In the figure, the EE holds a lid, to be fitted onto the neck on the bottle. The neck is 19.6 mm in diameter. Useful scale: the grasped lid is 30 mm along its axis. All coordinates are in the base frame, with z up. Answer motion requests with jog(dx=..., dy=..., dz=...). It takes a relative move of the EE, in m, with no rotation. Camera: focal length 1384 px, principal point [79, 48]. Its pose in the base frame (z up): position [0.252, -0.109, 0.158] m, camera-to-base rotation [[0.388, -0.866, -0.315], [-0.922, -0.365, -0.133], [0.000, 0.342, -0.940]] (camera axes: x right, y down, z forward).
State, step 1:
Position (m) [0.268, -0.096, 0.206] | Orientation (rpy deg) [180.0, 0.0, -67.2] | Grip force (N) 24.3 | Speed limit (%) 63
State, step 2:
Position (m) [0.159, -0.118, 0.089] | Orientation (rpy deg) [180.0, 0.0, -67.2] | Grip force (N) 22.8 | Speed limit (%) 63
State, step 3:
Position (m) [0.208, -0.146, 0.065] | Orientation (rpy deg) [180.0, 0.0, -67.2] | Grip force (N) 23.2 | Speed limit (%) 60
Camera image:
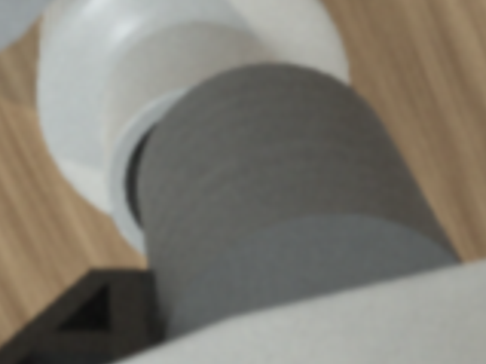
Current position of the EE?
[0.208, -0.146, 0.065]
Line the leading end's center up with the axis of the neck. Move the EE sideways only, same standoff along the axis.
jog(dx=-0.003, dy=0.004, dz=0.000)
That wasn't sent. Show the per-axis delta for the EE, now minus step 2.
[0.049, -0.028, -0.024]
